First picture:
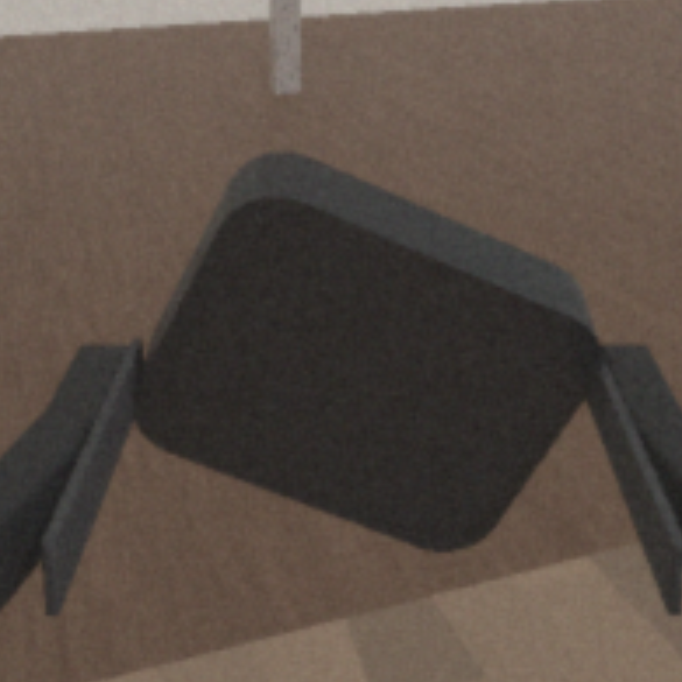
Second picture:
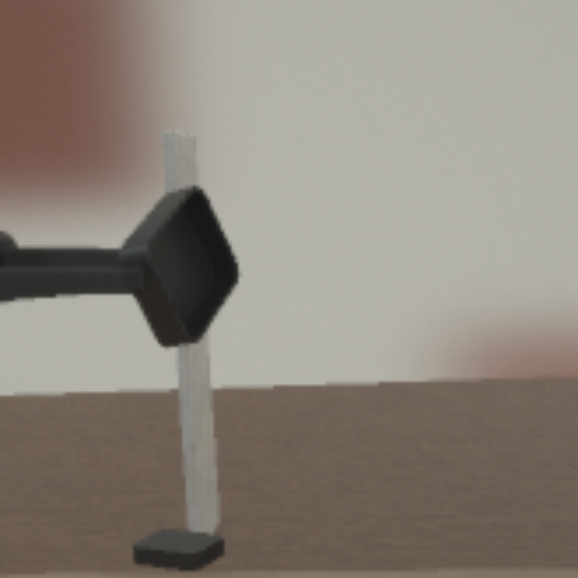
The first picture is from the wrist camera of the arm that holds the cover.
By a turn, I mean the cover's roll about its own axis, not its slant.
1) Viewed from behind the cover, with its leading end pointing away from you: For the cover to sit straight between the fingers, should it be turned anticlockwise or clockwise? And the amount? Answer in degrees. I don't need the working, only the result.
26 deg anticlockwise
